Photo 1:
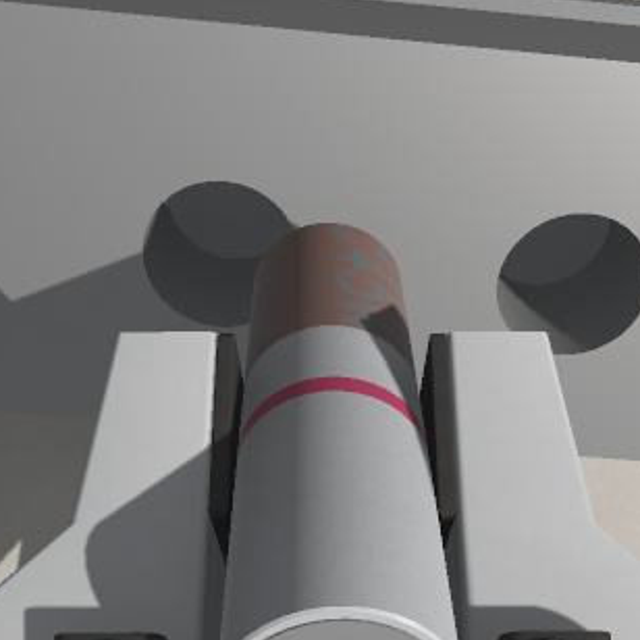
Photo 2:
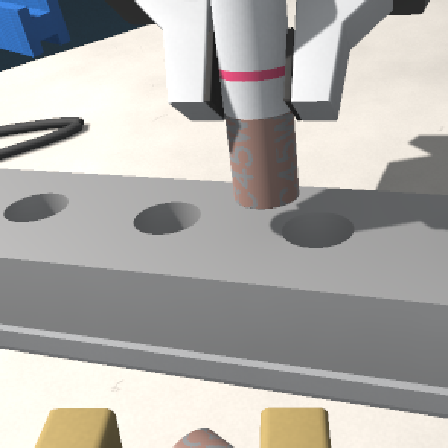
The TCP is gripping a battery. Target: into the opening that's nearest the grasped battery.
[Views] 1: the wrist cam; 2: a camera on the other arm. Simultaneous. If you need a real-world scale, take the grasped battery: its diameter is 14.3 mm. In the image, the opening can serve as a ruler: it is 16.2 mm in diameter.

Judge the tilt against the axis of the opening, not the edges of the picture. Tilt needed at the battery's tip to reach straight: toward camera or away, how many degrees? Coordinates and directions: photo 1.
Away, 3°

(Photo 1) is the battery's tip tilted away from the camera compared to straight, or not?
no

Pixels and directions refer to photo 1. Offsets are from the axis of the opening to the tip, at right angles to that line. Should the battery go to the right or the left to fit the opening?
It should go to the left.

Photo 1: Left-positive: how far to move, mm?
10.9 mm
